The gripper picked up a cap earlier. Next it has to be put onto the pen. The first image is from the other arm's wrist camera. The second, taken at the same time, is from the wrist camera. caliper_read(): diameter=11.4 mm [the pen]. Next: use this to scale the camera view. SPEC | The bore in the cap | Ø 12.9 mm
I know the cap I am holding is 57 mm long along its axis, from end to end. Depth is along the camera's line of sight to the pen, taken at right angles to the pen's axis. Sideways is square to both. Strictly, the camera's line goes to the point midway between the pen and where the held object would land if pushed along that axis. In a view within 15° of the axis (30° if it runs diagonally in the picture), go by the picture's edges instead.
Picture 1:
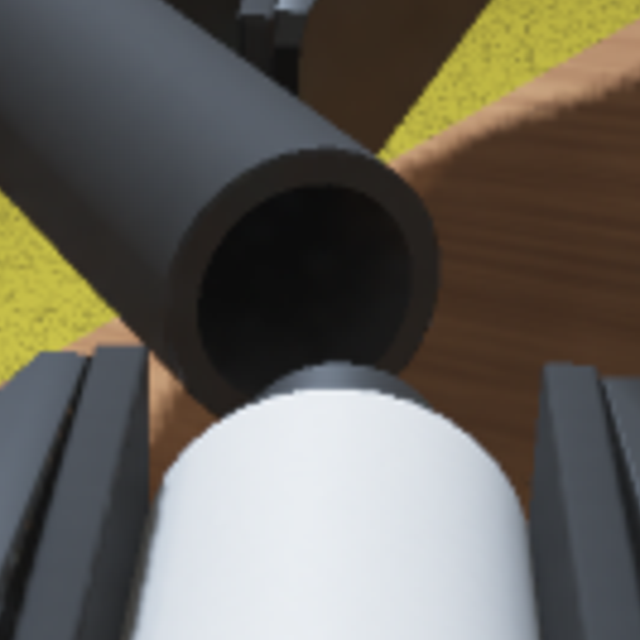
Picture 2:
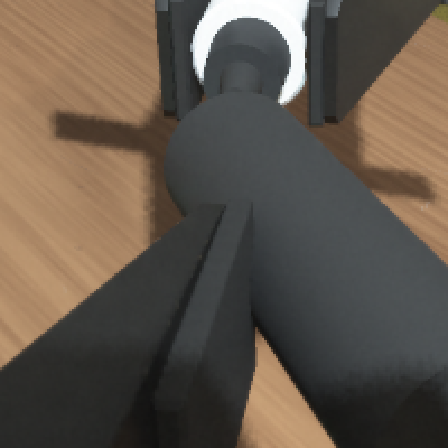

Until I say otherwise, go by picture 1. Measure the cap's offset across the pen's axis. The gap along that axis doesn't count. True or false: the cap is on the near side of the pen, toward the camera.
False
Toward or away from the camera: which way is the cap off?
Away from the camera
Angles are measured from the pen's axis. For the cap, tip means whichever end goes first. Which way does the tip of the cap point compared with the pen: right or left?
Right
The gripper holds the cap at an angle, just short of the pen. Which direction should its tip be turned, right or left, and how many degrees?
Left, 25.4 degrees
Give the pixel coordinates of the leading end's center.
[306, 296]
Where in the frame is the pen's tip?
[343, 412]
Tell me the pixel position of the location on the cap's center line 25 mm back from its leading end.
[148, 156]
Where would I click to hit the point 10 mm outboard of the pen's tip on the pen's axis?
[346, 335]
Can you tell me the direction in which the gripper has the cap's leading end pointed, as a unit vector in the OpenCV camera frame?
[0.40, 0.45, -0.80]
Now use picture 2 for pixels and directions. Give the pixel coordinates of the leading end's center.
[234, 162]
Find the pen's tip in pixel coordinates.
[234, 100]
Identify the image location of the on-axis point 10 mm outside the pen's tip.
[223, 131]
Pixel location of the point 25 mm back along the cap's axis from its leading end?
[314, 258]
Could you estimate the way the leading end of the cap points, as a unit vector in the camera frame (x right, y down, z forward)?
[-0.38, -0.51, 0.78]
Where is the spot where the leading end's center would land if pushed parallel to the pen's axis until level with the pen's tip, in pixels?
[252, 106]
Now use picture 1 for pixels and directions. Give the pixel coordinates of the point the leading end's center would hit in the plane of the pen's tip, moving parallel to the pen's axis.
[295, 423]
